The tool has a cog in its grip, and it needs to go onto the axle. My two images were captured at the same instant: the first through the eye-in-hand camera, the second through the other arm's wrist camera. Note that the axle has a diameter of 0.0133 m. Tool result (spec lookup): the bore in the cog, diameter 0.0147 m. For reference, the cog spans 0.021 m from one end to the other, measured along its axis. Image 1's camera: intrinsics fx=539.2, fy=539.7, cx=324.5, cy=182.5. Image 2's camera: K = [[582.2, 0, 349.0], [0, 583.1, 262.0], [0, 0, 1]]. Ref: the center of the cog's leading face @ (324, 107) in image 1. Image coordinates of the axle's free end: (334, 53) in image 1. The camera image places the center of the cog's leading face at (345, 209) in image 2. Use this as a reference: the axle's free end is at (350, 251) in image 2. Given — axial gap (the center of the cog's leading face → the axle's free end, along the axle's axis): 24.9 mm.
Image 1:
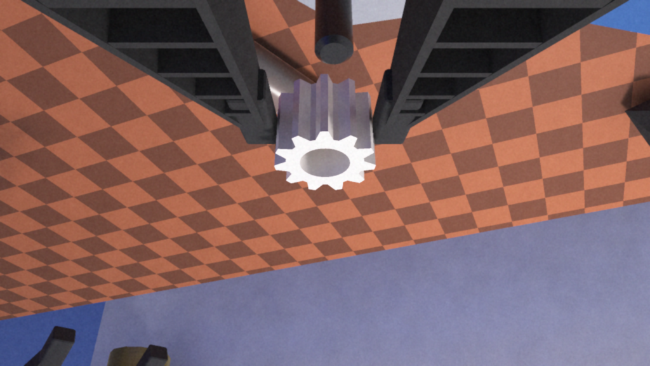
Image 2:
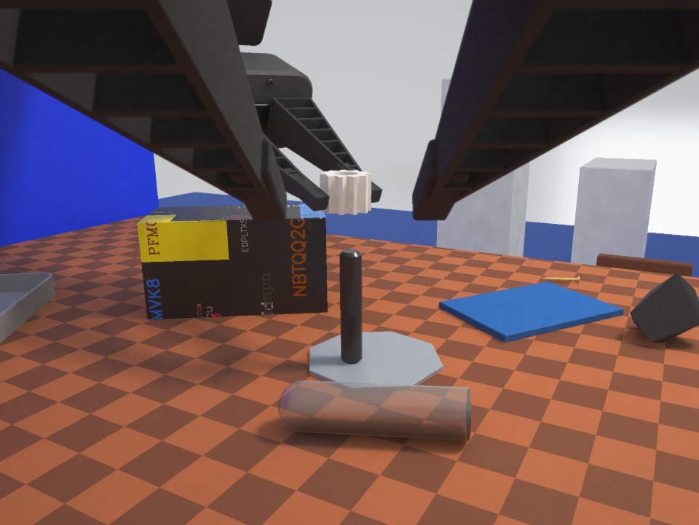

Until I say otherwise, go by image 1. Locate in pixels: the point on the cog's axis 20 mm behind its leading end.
(324, 160)

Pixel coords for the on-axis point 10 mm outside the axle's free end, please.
(334, 75)

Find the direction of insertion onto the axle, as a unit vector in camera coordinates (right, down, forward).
[0.00, -0.83, 0.56]

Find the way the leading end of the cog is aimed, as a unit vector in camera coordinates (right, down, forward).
[0.00, -0.84, 0.54]

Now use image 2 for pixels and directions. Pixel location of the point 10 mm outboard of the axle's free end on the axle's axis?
(350, 234)

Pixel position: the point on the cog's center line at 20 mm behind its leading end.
(345, 174)

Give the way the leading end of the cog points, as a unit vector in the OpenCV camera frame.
[-0.01, 0.96, 0.29]

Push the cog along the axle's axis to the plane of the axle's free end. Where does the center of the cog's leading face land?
(345, 251)

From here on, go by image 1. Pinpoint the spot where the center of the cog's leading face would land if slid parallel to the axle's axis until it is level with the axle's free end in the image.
(324, 52)

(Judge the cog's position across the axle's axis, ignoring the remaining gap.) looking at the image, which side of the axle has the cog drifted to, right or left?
left

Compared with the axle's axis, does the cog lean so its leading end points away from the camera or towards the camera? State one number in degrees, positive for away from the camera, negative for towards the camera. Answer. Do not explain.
-1.5

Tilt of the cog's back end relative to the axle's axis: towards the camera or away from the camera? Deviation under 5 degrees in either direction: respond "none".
none
